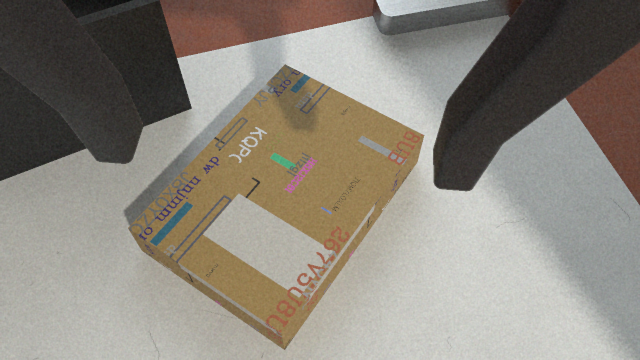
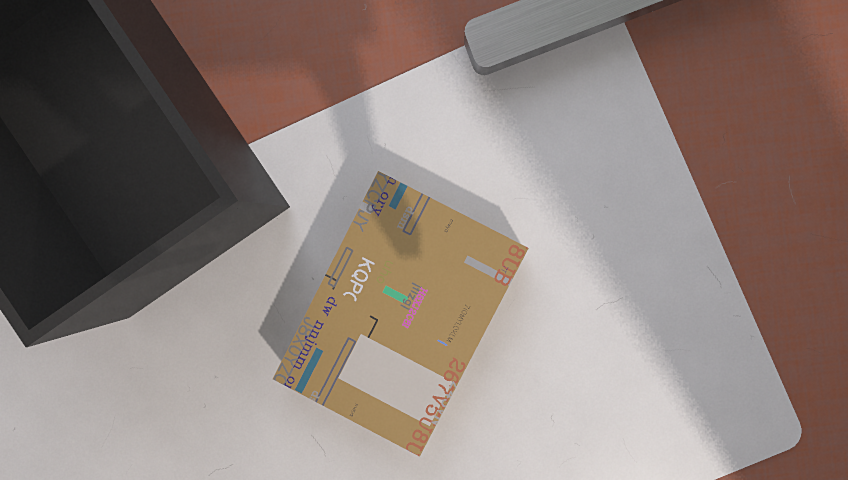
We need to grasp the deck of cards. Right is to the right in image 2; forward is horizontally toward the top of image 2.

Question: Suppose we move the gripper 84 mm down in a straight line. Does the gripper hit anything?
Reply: Yes
